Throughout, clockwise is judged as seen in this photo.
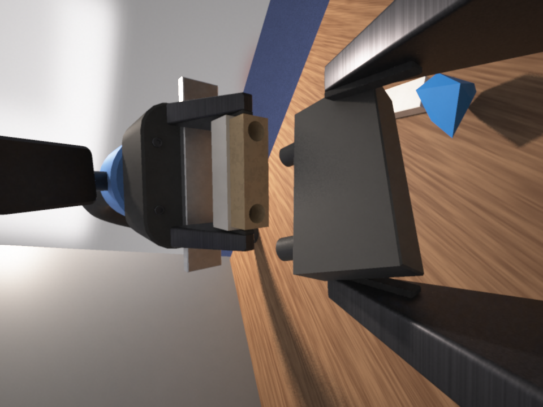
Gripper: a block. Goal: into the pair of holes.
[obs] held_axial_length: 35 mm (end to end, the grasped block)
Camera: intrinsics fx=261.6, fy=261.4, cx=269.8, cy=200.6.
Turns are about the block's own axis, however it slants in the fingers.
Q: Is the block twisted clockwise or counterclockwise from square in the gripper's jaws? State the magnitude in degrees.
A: 23 degrees clockwise

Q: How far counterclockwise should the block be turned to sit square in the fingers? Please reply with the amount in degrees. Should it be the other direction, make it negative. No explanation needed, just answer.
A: 23
